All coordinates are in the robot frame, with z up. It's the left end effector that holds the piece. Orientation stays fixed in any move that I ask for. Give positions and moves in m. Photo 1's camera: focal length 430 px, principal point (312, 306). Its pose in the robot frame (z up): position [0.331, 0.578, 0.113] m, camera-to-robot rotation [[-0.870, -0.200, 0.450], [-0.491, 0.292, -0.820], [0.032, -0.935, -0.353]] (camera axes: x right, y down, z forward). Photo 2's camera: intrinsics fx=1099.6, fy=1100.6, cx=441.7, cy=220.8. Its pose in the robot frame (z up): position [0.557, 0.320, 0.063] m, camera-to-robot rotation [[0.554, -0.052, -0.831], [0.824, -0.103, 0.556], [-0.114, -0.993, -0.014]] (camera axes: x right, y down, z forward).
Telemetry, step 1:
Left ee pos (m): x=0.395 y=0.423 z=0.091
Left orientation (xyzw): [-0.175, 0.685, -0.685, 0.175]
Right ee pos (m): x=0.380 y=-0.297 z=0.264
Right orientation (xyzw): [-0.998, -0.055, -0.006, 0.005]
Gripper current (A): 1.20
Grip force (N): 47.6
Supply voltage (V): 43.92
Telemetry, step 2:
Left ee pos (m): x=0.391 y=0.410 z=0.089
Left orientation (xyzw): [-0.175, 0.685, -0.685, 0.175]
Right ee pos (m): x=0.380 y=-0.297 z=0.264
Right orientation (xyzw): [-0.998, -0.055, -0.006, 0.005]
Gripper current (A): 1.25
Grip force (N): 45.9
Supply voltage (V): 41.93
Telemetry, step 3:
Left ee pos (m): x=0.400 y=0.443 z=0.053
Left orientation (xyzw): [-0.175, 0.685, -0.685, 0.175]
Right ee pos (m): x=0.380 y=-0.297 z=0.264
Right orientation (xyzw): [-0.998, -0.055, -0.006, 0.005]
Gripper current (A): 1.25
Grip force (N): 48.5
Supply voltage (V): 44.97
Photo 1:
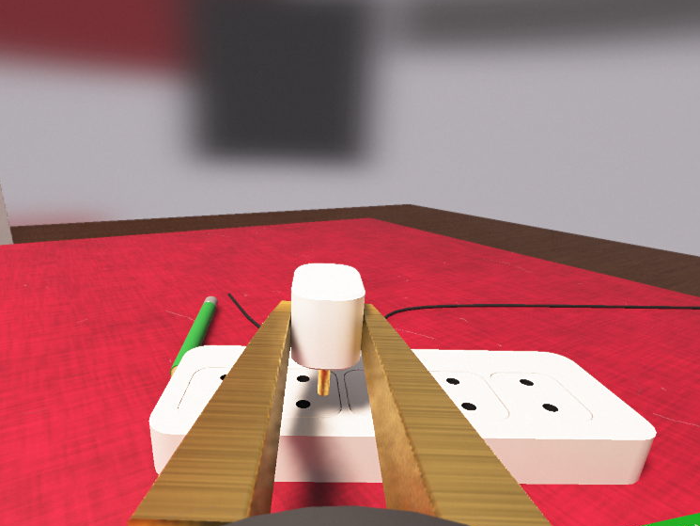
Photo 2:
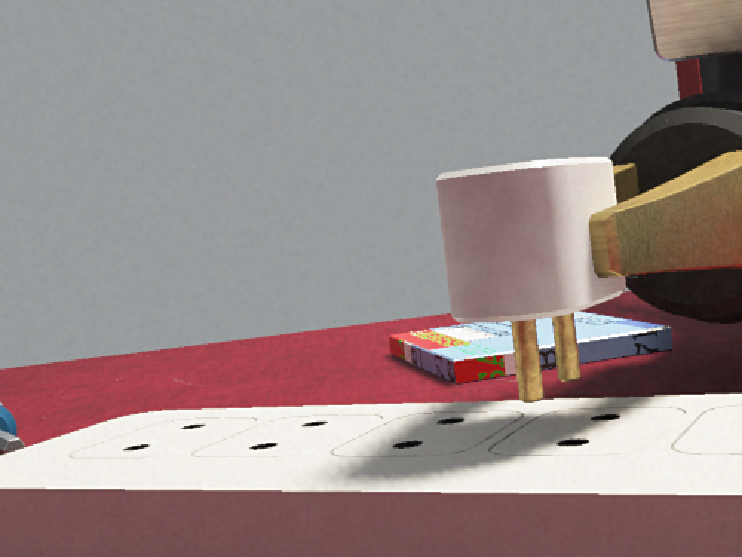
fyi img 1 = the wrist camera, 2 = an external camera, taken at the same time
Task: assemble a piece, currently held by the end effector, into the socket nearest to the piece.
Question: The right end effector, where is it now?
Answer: x=0.380 y=-0.297 z=0.264

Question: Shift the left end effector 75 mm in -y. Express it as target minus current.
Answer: x=0.000 y=-0.075 z=0.000

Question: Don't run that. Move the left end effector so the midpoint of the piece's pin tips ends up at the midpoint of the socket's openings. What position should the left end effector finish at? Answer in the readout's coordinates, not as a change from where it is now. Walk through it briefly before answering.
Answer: Now at x=0.400 y=0.443 z=0.053
Move by x=0.008 y=0.001 z=-0.007
x: 0.400 + 0.008 = 0.408
y: 0.443 + 0.001 = 0.444
z: 0.053 - 0.007 = 0.046
Final answer: x=0.408 y=0.444 z=0.046
